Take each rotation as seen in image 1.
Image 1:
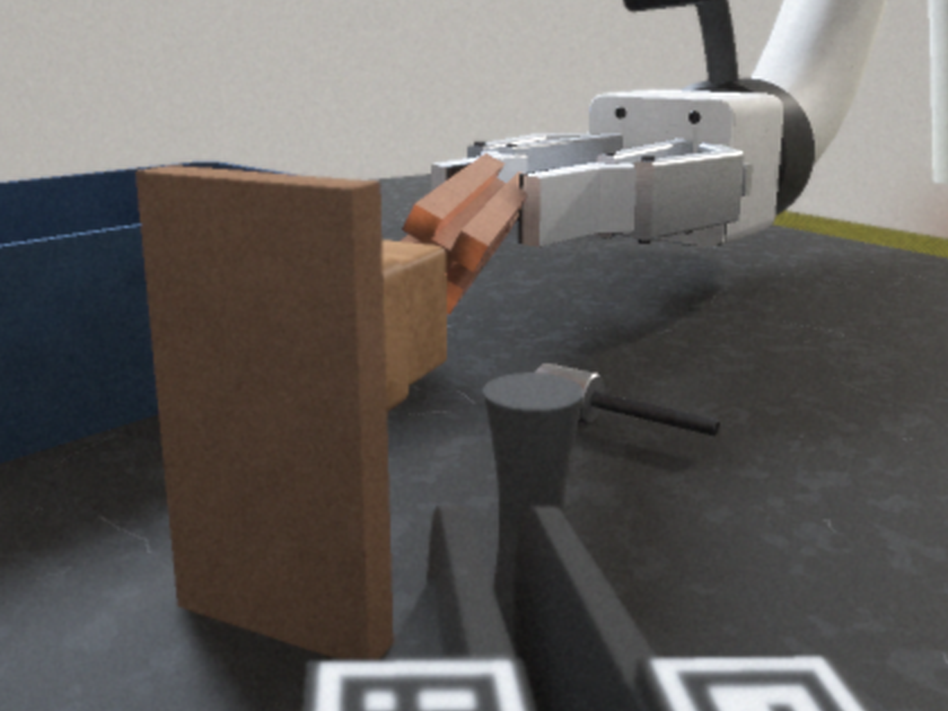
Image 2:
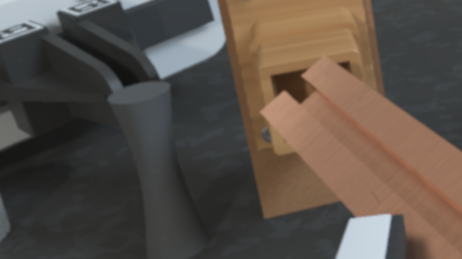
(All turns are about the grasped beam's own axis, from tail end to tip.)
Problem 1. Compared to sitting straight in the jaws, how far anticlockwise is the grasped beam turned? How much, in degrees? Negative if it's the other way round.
-29
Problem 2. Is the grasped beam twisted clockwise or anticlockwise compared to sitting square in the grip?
Clockwise
